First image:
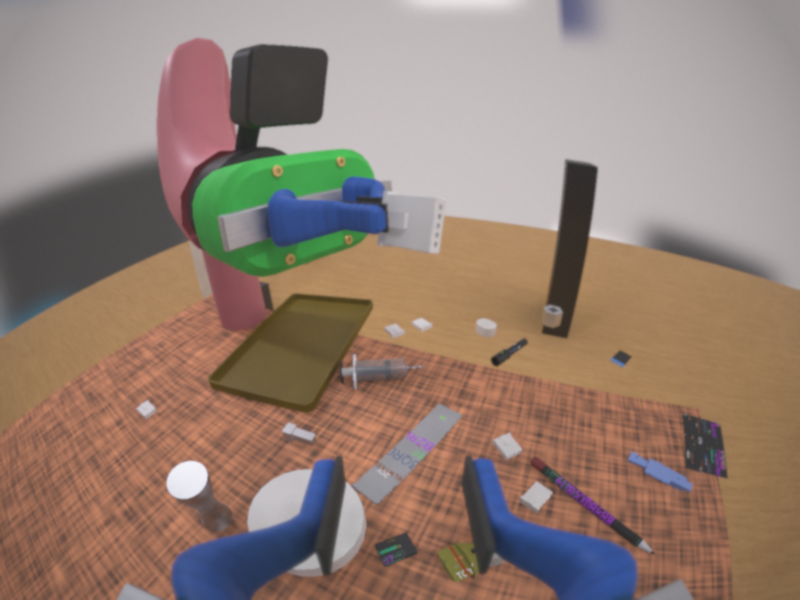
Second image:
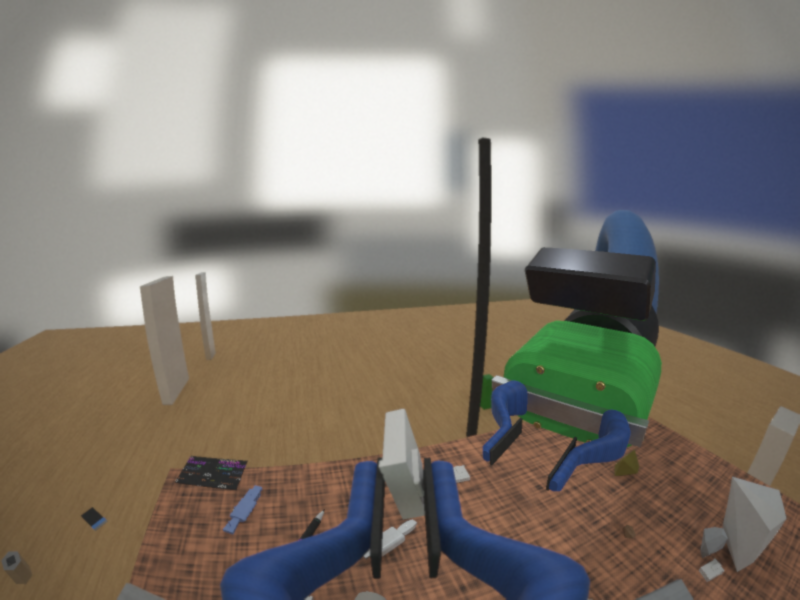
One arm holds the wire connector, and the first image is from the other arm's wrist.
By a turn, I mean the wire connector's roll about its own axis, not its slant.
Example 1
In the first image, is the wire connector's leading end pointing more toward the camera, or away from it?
Toward
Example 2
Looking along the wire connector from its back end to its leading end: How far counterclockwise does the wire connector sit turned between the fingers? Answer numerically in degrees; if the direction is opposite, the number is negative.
15
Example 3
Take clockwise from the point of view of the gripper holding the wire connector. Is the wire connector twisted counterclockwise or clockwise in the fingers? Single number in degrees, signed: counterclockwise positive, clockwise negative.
15
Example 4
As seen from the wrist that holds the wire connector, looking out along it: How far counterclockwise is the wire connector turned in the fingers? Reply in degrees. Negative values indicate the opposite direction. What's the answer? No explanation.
15
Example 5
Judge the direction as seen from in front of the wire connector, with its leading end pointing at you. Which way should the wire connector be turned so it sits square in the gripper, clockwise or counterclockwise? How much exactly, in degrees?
15 degrees counterclockwise
